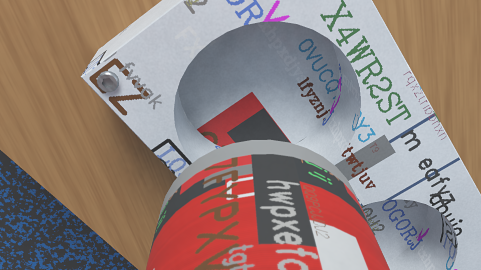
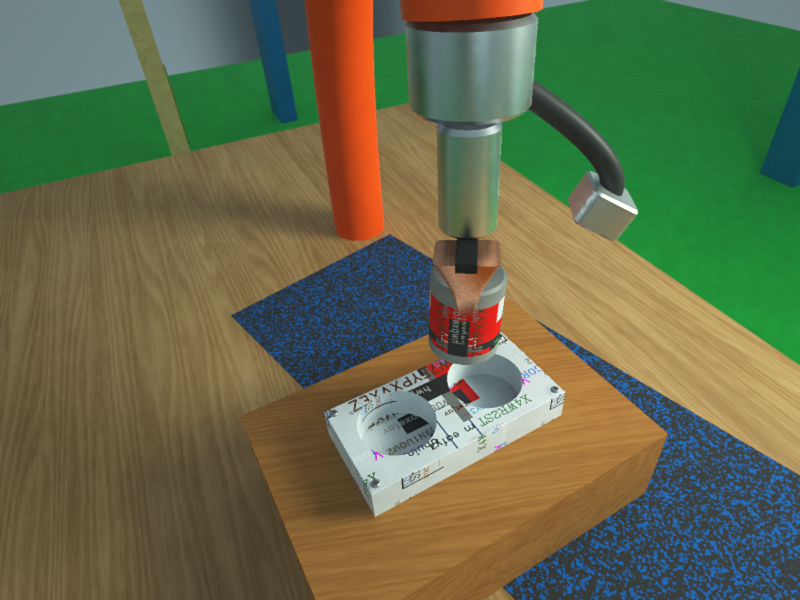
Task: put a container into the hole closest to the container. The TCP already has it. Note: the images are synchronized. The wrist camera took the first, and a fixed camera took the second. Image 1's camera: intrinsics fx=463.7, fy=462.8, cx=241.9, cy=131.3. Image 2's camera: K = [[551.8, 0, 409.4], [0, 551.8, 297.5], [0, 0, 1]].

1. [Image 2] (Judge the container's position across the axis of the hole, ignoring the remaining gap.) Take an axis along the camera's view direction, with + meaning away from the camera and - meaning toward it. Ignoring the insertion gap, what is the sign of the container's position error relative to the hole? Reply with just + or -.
+
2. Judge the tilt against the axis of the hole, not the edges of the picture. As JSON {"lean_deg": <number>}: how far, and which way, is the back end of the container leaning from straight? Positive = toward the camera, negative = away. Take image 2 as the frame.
{"lean_deg": -3.3}
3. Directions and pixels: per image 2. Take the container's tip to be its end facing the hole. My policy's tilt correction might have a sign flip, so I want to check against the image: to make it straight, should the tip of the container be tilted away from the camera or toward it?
The tip should be tilted away from the camera.
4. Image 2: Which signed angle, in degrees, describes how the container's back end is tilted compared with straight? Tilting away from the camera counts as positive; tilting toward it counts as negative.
+3.3°
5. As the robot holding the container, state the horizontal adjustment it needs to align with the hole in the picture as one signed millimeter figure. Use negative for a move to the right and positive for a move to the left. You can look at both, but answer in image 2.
-16.9 mm
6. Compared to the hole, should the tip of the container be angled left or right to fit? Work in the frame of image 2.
Right.
